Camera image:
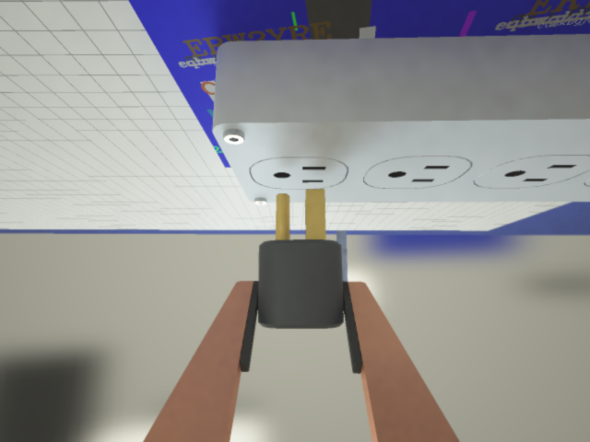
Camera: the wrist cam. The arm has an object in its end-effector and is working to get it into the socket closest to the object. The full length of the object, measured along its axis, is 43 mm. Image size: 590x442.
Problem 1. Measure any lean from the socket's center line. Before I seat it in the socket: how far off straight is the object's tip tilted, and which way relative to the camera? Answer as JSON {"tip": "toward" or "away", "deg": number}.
{"tip": "toward", "deg": 2}

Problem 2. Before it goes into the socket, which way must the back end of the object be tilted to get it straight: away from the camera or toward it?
The back end must be tilted 2° toward the camera.

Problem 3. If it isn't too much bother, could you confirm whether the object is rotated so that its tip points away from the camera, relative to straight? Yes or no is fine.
No
